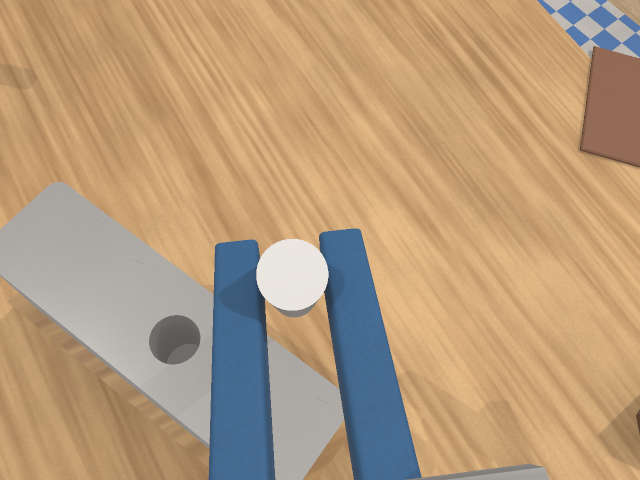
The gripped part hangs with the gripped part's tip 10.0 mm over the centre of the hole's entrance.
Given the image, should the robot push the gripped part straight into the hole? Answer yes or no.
No. Tilt the gripped part's top 6 degrees right and 15 degrees away from the camera, pivoting on its leading end. Move the gripped part 27 mm left and 1 mm toward the camera. Then push it straight in.
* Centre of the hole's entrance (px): (174, 339)
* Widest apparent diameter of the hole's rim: 53 px
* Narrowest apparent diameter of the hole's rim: 48 px
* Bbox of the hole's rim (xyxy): [149, 315, 200, 364]
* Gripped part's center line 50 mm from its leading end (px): (292, 275)
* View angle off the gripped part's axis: 3 degrees
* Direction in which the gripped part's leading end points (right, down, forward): [-0.04, 0.14, 0.99]
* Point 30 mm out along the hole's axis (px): (150, 294)
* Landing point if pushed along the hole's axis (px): (292, 309)
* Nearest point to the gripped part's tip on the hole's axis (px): (168, 326)
